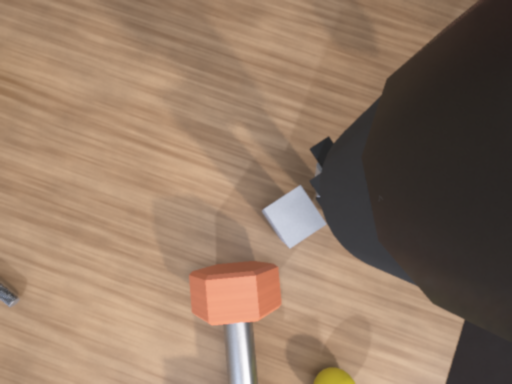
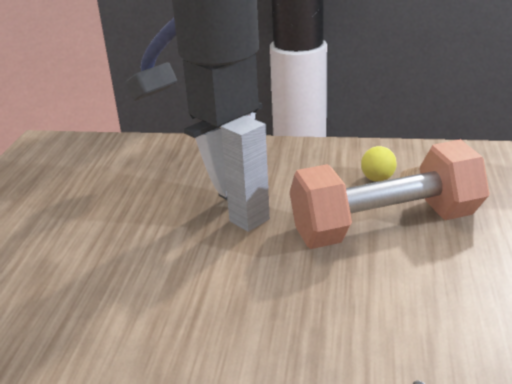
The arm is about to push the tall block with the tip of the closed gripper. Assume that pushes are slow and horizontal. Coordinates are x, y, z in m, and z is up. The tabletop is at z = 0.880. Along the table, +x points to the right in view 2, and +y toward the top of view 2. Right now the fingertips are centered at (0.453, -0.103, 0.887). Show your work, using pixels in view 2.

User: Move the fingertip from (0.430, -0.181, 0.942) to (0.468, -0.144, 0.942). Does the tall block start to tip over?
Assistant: Center of mass: (246, 174)
Path: (197, 189) to (241, 166)
The push is 0.062 m up, and the edge of the base is 0.014 m past the center of mass.
Tipping takes table friction over about 0.2, and most tables have more.
Answer: Yes.
